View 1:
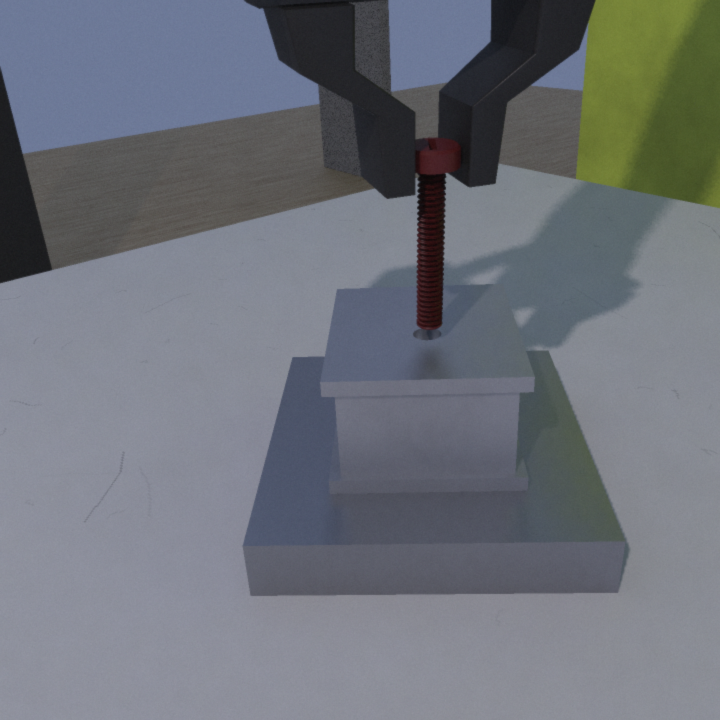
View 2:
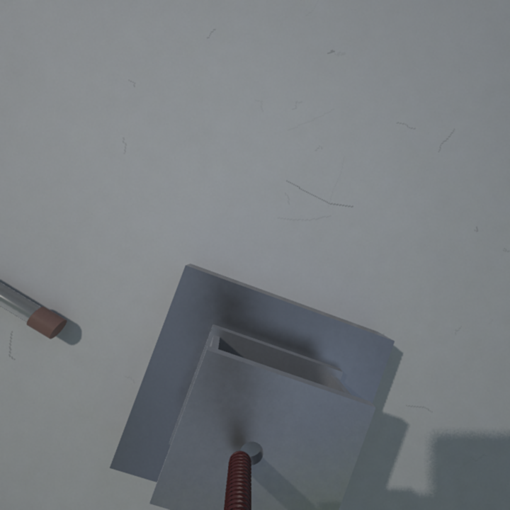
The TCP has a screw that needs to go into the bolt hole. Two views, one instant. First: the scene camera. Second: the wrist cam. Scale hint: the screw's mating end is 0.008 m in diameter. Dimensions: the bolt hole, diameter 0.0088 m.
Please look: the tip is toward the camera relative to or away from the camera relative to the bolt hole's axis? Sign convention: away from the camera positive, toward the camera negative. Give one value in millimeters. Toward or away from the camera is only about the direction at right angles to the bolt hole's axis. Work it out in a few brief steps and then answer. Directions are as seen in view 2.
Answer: View 2: tip at (240, 461), bolt hole at (251, 453)
View 1: tip at (429, 324), bolt hole at (427, 333)
Let g be the gap along the axis, d the offset away from view 2's camera, and s the offset to the right in view 2
s ≈ -4.3 mm
In view 2 it looks 1.8 mm out along the axis: 0.56 g + 0.83 d + 0.02 s = 1.8
In view 1 it looks 2.9 mm out along the axis: 0.9 g + 0.19 d + 0.39 s = 2.9
Solving: g = 5.4 mm, d = -1.4 mm
Final answer: -1.4
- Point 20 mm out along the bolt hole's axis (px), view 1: (426, 273)
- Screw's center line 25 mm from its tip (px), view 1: (430, 246)
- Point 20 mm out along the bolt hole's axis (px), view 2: (255, 497)
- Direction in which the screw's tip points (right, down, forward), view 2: [-0.01, -0.01, 1.00]
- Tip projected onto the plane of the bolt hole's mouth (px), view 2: (239, 451)
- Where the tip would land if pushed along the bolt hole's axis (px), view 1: (429, 340)
